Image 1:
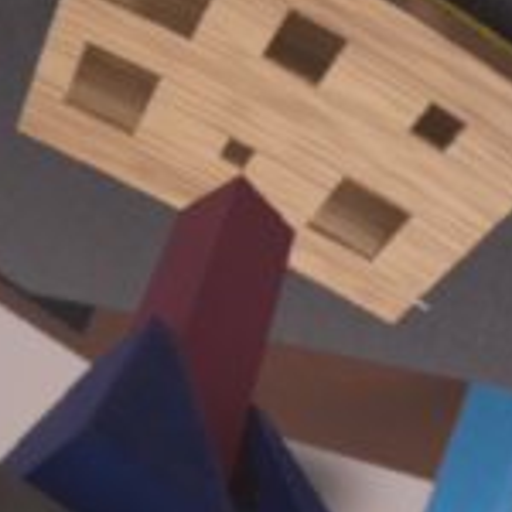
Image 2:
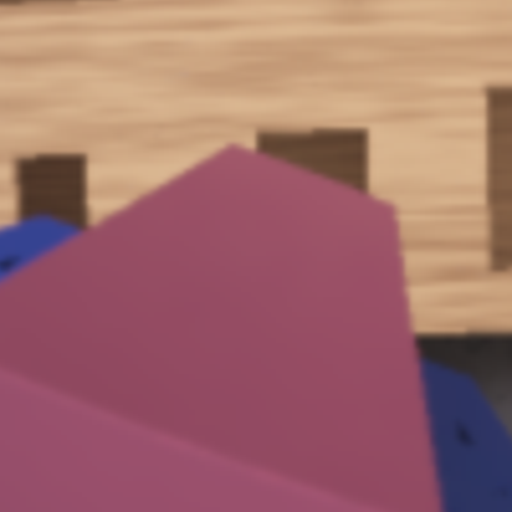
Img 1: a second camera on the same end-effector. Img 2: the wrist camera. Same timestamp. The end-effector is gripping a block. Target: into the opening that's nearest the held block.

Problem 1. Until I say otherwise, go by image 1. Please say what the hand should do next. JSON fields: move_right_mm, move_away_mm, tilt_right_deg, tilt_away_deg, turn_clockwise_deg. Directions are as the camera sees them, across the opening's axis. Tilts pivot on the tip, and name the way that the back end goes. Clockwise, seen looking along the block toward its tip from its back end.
{"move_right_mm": 0.6, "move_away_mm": -0.6, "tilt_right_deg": -1, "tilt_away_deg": 0, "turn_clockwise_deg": -23}

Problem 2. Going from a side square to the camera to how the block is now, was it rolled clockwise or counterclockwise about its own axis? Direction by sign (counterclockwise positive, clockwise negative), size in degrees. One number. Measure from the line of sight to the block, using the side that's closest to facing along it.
-34
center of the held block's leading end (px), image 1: [238, 219]
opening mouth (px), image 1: [304, 48]
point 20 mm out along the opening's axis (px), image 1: [291, 82]
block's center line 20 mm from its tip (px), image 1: [215, 285]
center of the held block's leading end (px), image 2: [284, 254]
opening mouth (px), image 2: [313, 185]
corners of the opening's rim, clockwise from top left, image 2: [254, 130], [367, 127], [371, 240], [259, 243]
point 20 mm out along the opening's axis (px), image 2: [307, 199]
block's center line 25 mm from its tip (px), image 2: [260, 305]
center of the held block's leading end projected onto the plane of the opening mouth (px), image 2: [315, 181]
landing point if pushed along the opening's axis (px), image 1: [301, 49]

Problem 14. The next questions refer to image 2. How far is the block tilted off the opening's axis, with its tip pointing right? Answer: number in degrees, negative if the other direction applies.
1

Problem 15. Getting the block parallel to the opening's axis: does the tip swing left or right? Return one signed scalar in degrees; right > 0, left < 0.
-1
